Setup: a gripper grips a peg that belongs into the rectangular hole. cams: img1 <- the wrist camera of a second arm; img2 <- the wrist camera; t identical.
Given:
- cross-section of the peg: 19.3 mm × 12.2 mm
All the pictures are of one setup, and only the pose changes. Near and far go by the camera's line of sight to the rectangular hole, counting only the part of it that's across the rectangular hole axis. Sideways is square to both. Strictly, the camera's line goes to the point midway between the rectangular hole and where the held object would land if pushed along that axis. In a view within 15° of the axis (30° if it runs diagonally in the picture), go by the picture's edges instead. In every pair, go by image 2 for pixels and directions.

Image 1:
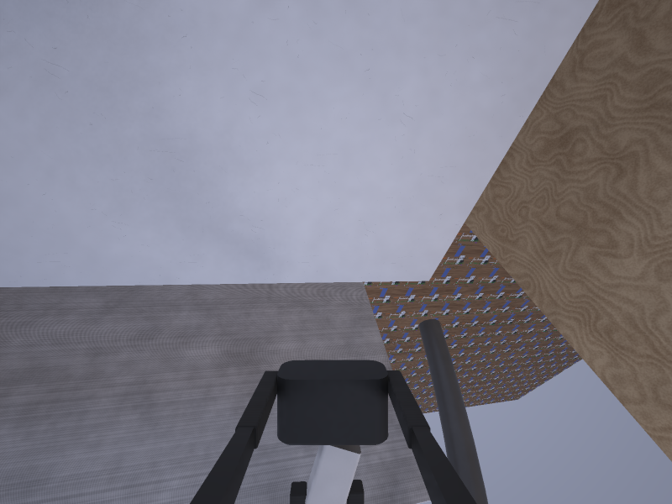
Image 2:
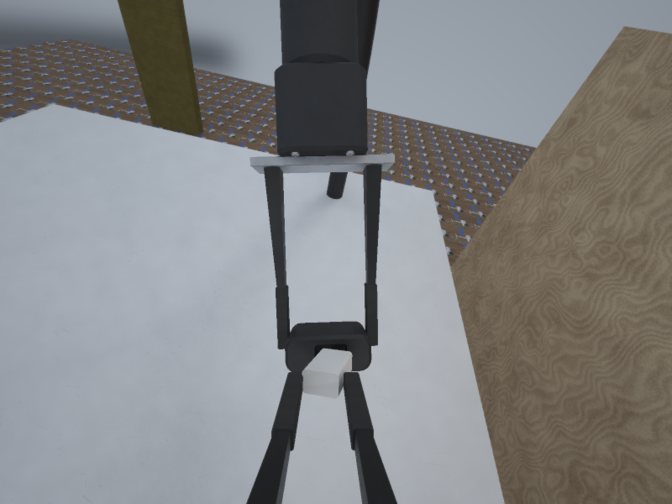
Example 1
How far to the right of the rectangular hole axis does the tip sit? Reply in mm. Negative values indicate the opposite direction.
3.1

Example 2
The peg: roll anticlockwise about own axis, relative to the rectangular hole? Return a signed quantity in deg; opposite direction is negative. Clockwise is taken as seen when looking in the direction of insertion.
-2

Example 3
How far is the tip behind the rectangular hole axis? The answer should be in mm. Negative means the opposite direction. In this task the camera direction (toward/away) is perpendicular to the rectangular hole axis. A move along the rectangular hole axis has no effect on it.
1.2
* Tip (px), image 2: (336, 359)

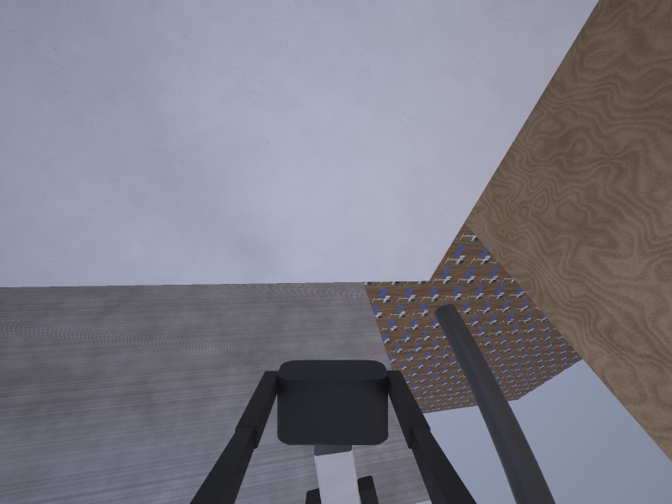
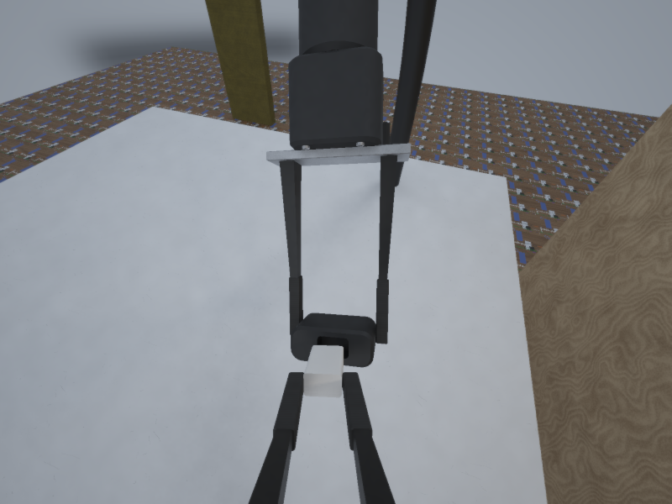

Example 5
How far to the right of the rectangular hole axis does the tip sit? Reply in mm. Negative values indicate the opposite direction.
-0.6

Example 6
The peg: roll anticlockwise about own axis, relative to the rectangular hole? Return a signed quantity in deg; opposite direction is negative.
0

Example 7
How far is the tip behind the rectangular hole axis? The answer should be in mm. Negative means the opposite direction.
2.2
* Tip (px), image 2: (327, 355)

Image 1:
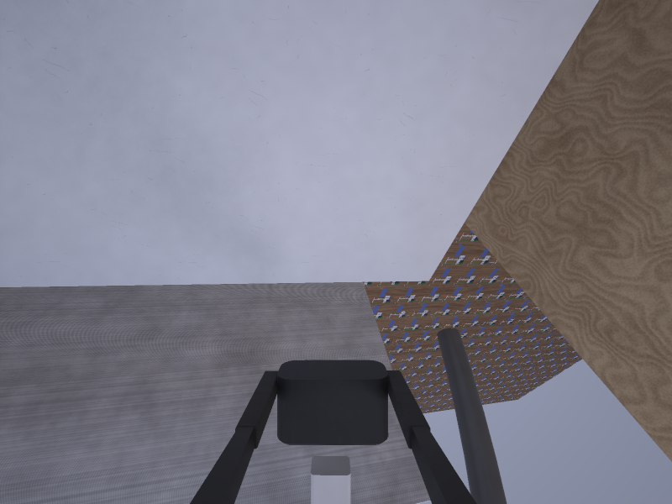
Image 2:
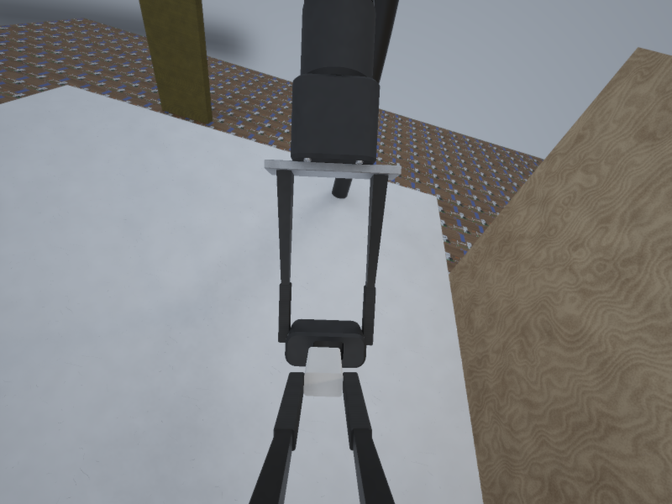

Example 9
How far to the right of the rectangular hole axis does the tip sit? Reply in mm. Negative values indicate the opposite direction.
-2.6

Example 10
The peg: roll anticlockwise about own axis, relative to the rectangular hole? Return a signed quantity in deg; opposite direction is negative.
0

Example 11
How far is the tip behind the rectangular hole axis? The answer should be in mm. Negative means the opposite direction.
-2.3
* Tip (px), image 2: (324, 357)

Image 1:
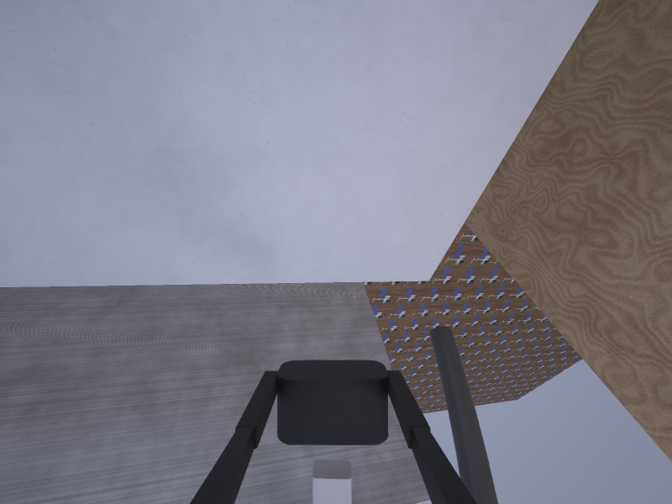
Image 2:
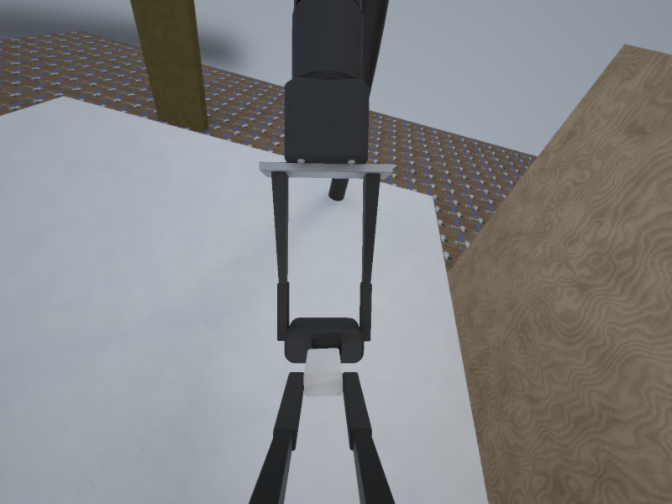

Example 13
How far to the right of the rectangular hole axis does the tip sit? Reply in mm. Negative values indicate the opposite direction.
-1.9

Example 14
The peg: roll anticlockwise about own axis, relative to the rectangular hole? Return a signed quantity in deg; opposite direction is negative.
3

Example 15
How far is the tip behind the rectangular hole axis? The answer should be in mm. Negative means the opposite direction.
-0.1
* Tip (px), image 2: (323, 358)
